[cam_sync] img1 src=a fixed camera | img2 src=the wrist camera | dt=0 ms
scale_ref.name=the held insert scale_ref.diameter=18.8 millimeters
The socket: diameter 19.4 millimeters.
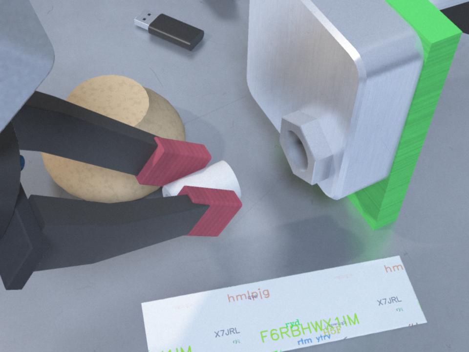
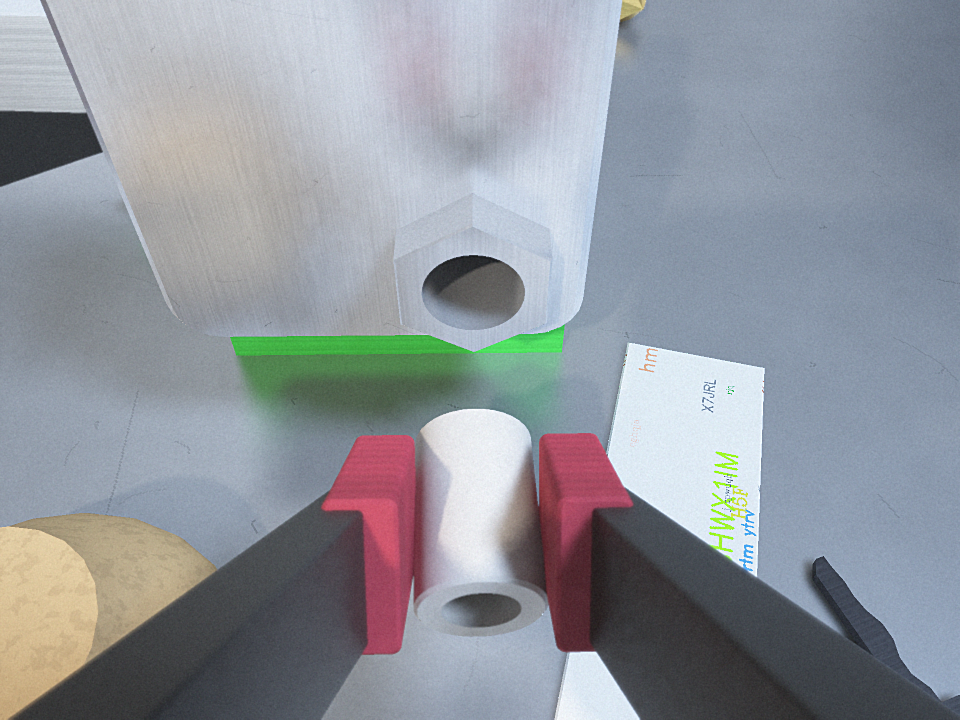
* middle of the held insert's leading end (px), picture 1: (230, 180)
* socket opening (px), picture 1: (296, 151)
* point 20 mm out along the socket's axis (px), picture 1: (256, 167)
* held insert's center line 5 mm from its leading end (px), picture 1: (219, 185)
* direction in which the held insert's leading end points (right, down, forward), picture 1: [0.87, -0.39, 0.32]
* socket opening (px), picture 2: (473, 294)
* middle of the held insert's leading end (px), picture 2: (473, 444)
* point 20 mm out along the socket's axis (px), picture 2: (473, 375)
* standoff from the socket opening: 32.9 mm
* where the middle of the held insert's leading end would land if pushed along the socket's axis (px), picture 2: (472, 302)
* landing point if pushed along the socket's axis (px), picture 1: (295, 153)
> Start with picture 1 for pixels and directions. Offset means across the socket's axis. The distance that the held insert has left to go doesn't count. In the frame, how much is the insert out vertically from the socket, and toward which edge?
1.0 mm, toward the bottom edge
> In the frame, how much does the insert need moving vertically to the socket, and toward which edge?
1.0 mm, toward the top edge
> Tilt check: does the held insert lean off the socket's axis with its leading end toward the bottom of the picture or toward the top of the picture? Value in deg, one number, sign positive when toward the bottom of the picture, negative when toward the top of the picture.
-2
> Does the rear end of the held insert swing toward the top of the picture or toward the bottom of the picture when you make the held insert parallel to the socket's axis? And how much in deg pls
2 degrees up
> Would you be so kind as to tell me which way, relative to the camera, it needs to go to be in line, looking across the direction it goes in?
Toward the camera
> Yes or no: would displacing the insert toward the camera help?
Yes
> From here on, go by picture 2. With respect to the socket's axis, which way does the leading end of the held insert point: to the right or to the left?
left
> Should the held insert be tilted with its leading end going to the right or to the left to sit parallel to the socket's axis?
right
